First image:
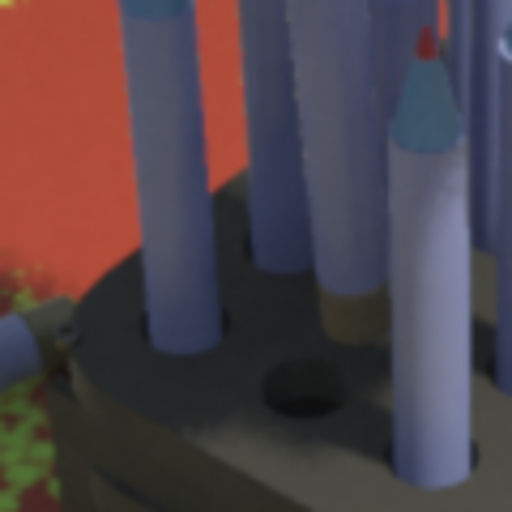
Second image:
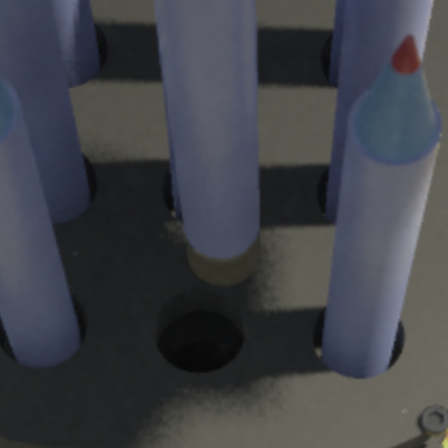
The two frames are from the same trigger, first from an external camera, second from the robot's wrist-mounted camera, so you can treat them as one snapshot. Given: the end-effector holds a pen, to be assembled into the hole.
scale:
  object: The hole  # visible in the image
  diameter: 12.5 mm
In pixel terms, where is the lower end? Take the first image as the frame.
(358, 325)
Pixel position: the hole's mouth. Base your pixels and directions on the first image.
(306, 388)
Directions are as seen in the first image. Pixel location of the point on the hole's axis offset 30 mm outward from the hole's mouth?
(296, 203)
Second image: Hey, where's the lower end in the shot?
(223, 255)
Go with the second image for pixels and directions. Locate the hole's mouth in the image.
(199, 330)
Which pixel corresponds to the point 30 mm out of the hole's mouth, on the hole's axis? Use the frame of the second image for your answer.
(191, 219)
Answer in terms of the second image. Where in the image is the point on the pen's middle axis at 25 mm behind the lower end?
(217, 163)
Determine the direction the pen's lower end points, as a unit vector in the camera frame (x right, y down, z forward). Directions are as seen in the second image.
[0.03, 0.22, 0.98]
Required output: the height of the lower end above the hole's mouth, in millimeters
7.2
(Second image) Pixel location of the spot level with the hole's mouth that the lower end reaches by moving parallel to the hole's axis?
(224, 280)
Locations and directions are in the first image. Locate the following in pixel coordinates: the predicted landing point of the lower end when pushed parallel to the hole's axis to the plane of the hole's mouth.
(360, 367)
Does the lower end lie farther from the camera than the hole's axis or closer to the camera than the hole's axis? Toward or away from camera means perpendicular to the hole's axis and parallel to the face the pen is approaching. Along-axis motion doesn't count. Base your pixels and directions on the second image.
Farther
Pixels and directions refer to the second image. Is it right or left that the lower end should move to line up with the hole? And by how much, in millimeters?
3.8 mm left
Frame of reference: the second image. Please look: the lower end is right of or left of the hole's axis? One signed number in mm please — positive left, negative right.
-3.8
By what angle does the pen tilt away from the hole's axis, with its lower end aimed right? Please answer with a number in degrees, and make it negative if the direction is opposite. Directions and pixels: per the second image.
1
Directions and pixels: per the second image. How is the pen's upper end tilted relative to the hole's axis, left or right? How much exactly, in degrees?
1 degree left
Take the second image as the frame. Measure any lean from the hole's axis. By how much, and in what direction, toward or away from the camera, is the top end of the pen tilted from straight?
3° toward the camera
